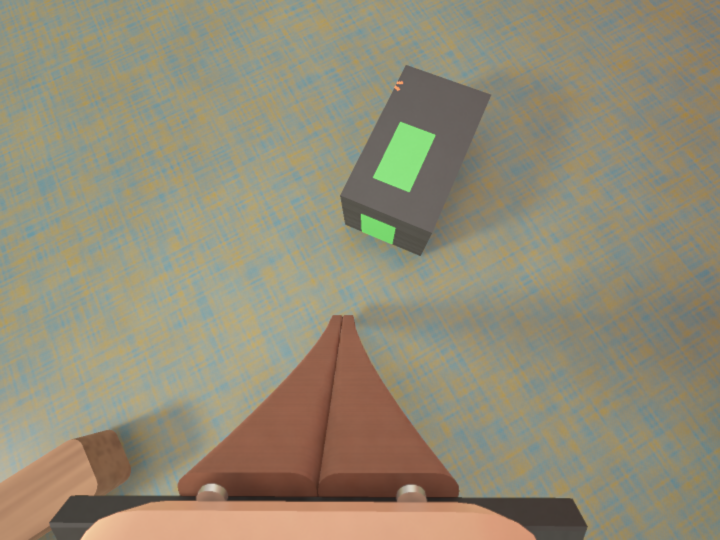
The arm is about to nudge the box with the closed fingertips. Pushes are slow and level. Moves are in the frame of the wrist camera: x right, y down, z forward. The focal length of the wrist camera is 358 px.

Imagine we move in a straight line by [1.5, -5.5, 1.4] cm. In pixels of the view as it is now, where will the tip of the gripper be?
[379, 189]

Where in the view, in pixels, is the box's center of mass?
[413, 163]

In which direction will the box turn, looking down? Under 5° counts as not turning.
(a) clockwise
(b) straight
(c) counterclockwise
a
